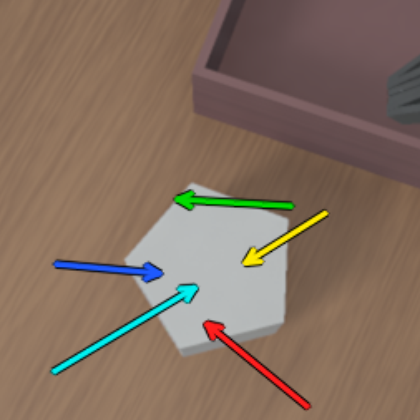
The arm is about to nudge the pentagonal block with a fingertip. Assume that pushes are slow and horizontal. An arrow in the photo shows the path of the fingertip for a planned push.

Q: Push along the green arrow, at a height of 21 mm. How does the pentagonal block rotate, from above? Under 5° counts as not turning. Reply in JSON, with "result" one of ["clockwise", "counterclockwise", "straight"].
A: {"result": "counterclockwise"}
